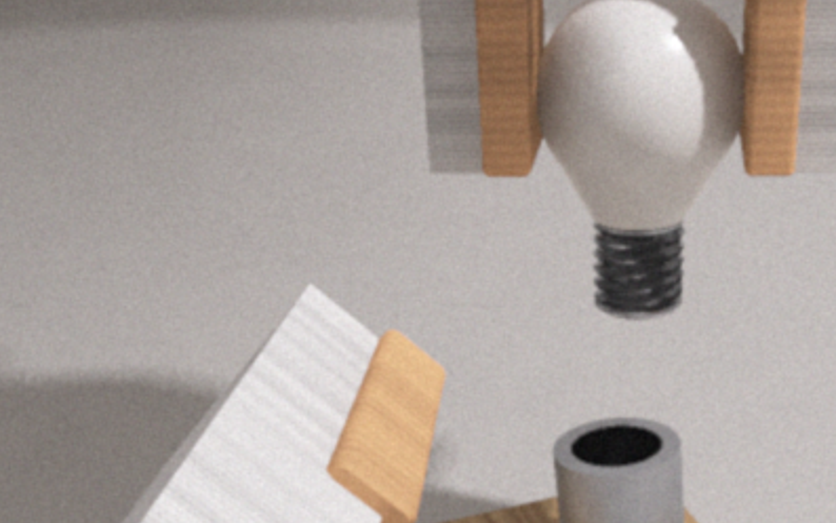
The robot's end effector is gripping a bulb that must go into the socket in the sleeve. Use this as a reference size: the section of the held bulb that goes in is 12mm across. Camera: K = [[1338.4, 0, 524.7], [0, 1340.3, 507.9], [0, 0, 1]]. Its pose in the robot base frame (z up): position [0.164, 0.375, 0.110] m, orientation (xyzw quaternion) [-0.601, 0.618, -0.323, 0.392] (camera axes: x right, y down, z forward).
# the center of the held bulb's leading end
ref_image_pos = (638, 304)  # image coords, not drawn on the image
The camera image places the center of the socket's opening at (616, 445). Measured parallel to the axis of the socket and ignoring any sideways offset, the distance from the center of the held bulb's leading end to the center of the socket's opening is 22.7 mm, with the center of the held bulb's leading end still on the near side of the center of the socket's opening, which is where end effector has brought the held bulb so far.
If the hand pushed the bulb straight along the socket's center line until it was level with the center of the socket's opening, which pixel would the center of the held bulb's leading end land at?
(646, 457)
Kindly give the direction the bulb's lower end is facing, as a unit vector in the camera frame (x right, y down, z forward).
[0.03, 0.87, 0.49]
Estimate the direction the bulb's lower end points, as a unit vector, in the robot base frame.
[0.01, 0.06, -1.00]
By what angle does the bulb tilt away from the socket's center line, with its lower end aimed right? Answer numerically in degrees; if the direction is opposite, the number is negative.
-4
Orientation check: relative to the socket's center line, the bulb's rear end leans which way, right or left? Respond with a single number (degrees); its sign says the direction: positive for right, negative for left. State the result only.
4
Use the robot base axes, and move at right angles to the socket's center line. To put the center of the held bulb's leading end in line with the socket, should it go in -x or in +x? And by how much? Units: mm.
4 mm +x
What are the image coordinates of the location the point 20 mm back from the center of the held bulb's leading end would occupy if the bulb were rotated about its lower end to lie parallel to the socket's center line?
(629, 153)
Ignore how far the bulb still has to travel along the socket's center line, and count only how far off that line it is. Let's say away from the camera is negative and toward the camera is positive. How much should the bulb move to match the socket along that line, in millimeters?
-4 mm
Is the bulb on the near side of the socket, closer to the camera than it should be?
Yes
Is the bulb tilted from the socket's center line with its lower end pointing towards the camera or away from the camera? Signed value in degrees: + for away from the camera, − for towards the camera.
0
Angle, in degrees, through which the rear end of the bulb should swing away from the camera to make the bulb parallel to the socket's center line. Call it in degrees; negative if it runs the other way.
0
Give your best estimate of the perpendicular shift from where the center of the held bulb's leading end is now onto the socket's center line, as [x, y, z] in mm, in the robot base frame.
[4.4, 4.1, 0.0]
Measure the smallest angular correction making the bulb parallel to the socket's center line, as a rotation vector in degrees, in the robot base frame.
[-4, 0, 0]
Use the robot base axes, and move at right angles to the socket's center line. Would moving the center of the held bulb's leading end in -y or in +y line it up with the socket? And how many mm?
4 mm +y
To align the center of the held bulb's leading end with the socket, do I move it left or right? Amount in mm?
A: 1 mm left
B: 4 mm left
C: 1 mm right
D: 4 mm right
B
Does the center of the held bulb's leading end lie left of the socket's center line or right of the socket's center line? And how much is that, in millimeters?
4 mm right
